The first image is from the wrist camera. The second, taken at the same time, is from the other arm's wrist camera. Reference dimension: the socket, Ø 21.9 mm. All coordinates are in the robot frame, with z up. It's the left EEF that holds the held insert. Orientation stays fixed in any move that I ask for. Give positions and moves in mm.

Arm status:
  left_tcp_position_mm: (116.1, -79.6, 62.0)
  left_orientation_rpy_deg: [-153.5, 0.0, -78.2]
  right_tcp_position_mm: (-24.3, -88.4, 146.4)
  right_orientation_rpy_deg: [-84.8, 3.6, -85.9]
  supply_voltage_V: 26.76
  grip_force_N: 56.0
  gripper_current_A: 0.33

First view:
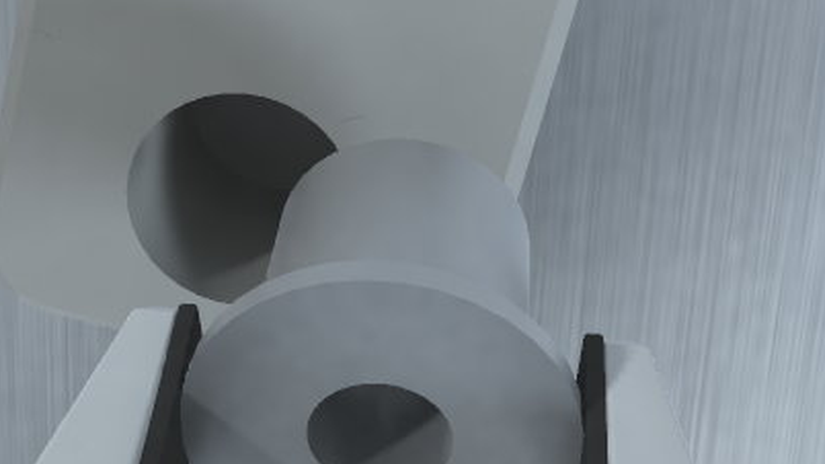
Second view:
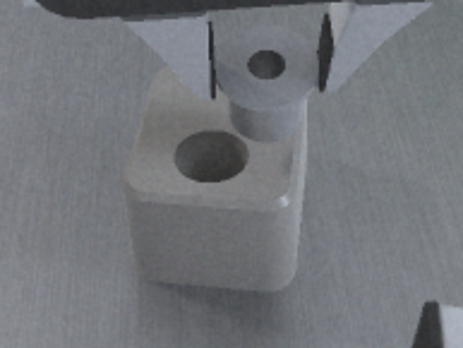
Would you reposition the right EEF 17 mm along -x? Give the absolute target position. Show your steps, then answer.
Now at (-24.3, -88.4, 146.4)
Move by (-17.0, 0.0, 0.0)
x: -24.3 - 17.0 = -41.3
y: -88.4 + 0.0 = -88.4
z: 146.4 + 0.0 = 146.4
Answer: (-41.3, -88.4, 146.4)
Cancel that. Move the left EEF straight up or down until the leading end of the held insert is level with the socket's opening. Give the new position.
(116.1, -79.6, 49.6)
